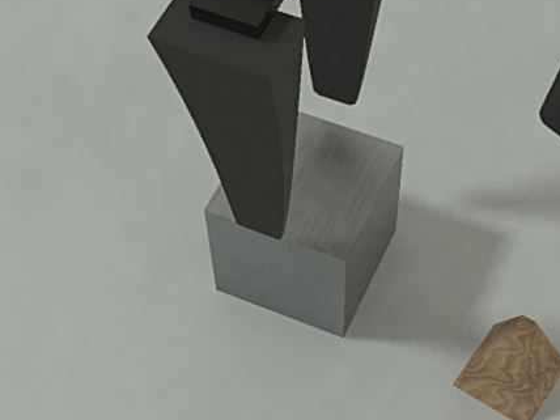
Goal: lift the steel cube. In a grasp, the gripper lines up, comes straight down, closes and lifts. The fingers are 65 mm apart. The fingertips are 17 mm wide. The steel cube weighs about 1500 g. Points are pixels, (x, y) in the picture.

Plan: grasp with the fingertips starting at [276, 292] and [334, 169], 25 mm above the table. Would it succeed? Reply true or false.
true
